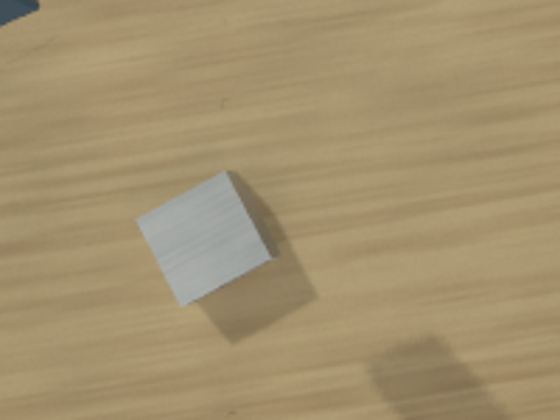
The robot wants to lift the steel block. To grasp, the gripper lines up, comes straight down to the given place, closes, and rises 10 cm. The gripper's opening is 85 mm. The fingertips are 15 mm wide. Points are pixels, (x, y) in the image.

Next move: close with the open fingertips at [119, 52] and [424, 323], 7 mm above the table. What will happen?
It slips out as the fingers close.
